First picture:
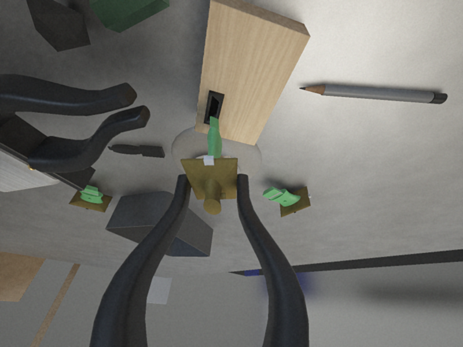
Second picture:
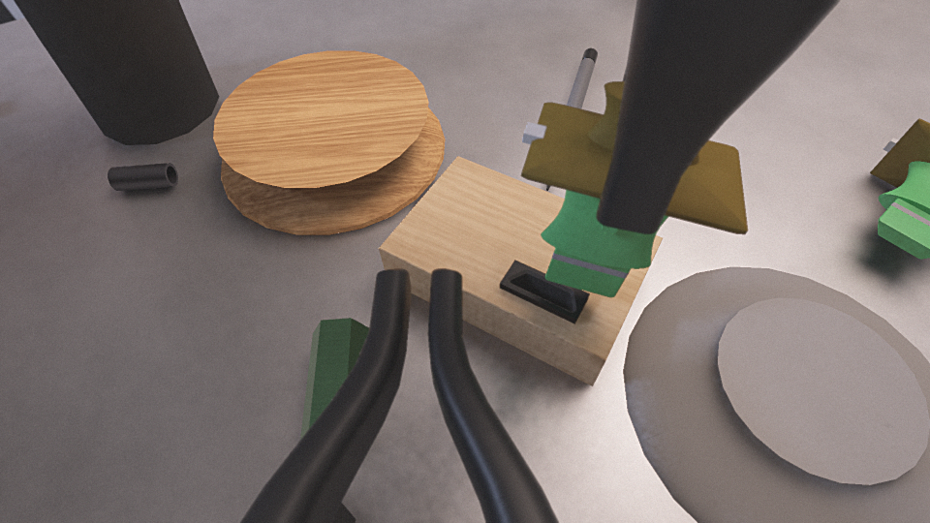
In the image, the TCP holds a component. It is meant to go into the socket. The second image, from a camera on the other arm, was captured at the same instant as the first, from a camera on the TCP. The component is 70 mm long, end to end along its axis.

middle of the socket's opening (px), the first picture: [213, 110]
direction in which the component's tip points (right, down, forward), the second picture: [-0.10, 0.61, 0.78]
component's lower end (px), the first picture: [215, 127]
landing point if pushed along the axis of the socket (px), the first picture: [216, 122]

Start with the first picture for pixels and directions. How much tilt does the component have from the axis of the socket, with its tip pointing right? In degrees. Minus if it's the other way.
-6

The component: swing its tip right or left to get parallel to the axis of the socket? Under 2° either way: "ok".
right
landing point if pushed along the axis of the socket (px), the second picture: [577, 291]
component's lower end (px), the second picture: [579, 282]

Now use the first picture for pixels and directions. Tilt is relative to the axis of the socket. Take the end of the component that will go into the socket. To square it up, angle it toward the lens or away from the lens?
Away from the lens
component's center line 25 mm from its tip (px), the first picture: [214, 151]
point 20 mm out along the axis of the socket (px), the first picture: [209, 127]

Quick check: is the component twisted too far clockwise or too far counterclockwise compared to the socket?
counterclockwise

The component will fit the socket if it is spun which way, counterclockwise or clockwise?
clockwise
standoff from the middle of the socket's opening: 0.6 cm
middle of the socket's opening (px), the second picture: [544, 288]
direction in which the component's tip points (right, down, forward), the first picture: [-0.02, -0.86, 0.51]

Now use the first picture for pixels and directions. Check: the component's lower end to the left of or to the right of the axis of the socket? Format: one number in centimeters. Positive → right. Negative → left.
0.4

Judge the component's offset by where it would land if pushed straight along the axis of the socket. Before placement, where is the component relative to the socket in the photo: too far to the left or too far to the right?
It's too far to the right.
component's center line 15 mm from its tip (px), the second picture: [593, 253]

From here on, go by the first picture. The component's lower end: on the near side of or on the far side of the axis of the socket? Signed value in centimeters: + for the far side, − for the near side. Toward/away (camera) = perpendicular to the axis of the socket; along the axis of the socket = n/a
1.0

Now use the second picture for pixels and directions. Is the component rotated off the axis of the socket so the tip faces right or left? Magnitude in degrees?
5° left

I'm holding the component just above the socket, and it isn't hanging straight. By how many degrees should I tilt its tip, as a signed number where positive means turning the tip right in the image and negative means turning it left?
5°
